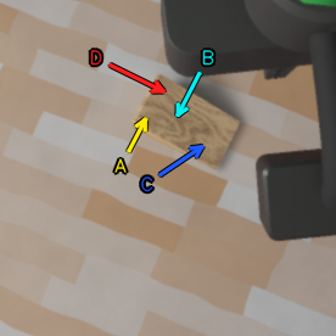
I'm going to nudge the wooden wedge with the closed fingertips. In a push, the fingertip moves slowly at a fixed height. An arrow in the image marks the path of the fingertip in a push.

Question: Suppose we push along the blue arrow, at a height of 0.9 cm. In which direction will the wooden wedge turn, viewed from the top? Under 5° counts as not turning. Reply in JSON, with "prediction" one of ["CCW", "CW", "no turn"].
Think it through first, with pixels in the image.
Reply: The push goes from [160, 174] to [201, 146].
In the image, it goes mostly right.
The center of mass is at [176, 117].
The push's line passes below the center of mass.
Pushing right, below the center of mass, turns it counterclockwise.
Answer: {"prediction": "CCW"}
